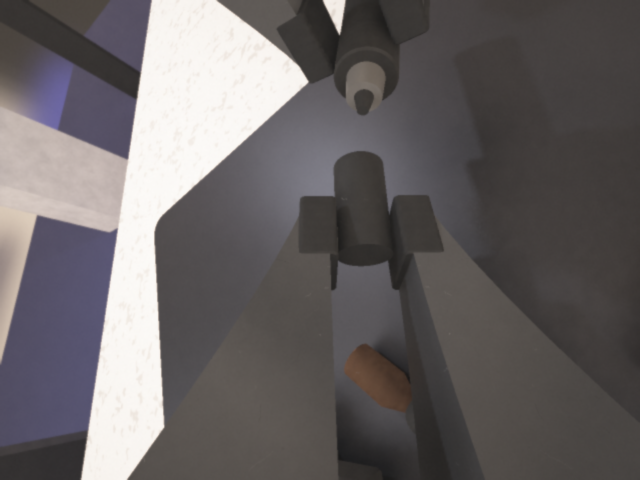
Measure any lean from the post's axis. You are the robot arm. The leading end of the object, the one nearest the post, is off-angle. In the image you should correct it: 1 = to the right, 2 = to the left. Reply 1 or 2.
1

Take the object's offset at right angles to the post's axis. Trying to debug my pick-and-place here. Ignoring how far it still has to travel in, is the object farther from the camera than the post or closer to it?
Farther

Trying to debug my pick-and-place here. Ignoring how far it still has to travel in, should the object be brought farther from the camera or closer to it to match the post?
Closer
